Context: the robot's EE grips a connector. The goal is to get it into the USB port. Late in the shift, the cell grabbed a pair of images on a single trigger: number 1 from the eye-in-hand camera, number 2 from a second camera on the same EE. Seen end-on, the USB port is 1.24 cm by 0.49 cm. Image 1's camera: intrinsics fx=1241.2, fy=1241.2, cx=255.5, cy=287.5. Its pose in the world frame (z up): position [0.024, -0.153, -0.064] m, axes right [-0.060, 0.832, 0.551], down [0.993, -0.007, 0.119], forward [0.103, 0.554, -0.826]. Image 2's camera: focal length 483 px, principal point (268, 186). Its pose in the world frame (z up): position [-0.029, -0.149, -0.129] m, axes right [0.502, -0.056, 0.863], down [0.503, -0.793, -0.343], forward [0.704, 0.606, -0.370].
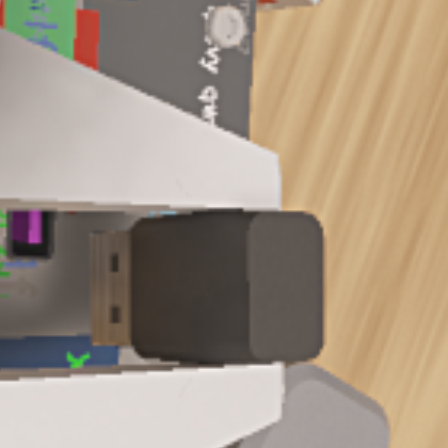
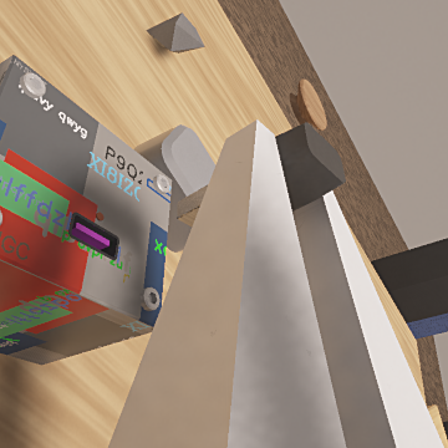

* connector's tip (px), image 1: (107, 288)
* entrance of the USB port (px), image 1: (31, 204)
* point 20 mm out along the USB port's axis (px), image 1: (105, 216)
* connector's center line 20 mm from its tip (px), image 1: (208, 287)
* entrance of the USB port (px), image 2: (95, 236)
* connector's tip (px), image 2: (196, 222)
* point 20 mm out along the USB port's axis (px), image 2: (167, 207)
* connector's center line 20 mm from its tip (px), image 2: (271, 182)
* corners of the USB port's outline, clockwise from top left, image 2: (75, 214), (117, 239), (114, 258), (70, 234)
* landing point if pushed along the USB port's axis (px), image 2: (120, 252)
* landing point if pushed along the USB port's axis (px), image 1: (27, 267)
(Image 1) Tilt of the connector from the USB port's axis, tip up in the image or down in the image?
down
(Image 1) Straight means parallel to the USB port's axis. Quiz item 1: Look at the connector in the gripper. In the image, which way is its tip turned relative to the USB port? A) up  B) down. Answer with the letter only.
B
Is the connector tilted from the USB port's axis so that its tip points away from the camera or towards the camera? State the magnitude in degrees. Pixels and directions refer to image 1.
0°
